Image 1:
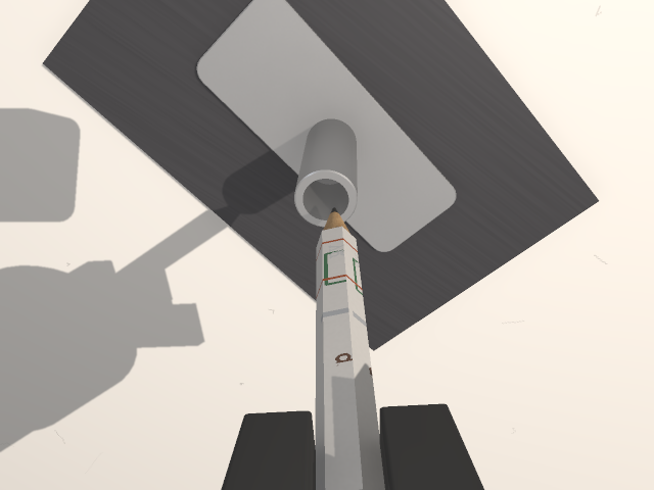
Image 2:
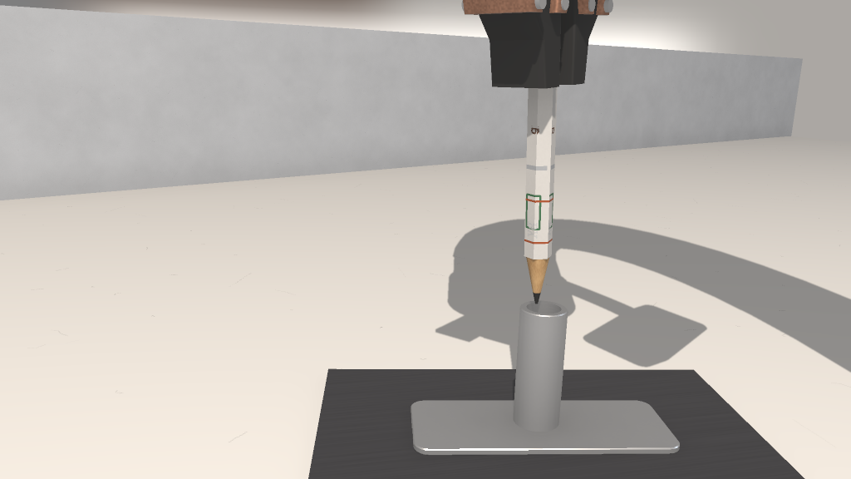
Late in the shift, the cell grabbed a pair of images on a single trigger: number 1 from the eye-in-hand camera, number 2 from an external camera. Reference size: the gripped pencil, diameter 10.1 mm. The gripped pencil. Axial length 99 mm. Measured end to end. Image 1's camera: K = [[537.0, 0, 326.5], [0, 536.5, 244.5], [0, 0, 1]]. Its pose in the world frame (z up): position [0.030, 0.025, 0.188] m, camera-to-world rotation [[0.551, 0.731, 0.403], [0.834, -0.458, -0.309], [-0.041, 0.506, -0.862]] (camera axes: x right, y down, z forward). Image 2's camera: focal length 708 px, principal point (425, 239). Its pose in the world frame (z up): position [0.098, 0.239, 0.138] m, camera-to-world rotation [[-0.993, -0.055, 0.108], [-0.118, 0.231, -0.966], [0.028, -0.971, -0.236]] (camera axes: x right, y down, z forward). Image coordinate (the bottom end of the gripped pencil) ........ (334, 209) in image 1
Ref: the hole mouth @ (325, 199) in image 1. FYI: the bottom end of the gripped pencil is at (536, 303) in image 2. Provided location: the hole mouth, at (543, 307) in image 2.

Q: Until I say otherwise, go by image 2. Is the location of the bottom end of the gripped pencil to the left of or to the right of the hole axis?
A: left

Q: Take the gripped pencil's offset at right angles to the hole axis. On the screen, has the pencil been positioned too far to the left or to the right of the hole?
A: It has been positioned too far to the left.

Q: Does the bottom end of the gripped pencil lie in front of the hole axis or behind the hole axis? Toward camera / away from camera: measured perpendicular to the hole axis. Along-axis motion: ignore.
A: in front

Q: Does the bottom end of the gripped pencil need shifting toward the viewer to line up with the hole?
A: no

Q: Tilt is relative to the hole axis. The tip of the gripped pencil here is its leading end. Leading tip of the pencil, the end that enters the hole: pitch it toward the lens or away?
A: Toward the lens

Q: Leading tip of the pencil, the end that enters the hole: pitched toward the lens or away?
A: Away

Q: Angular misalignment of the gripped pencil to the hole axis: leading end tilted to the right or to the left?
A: right

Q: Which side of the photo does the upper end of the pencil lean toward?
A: The left.
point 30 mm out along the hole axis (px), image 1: (320, 256)
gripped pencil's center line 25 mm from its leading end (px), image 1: (336, 257)
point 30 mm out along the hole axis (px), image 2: (549, 229)
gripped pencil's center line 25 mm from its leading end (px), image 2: (538, 238)
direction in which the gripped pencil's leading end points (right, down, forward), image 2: [0.01, 0.96, 0.27]
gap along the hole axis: 1.8 mm
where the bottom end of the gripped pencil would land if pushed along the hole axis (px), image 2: (536, 308)
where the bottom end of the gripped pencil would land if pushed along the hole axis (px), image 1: (334, 206)

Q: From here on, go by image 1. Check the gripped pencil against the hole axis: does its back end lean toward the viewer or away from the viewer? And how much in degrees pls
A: 0 degrees
